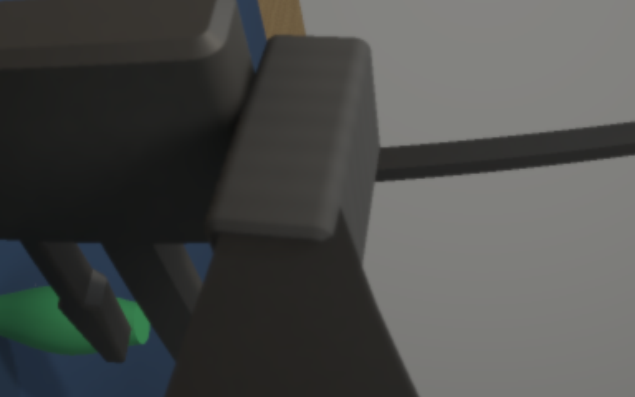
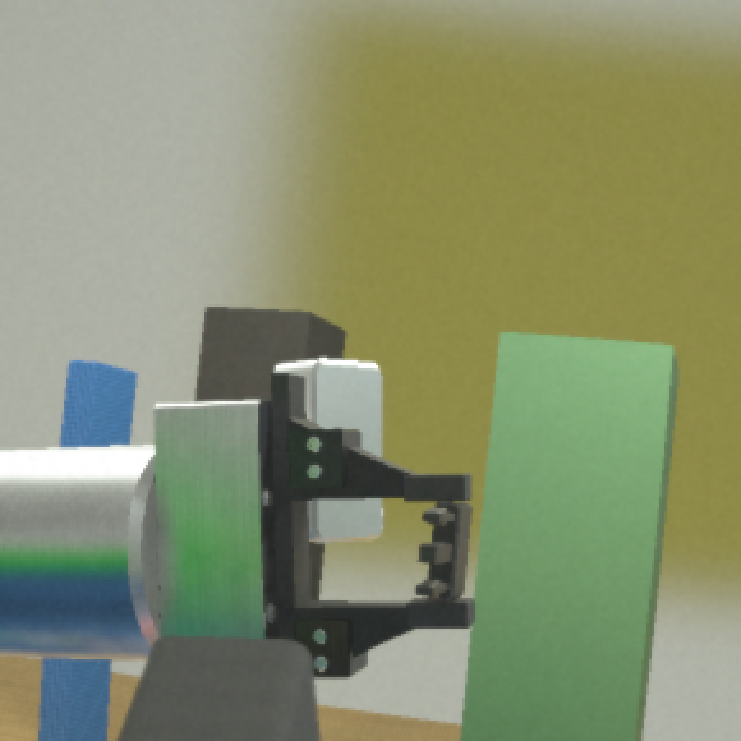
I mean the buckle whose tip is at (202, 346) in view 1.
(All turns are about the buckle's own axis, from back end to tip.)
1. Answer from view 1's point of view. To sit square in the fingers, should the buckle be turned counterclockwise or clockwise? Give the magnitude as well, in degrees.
7° clockwise

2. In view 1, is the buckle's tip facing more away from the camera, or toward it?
Away
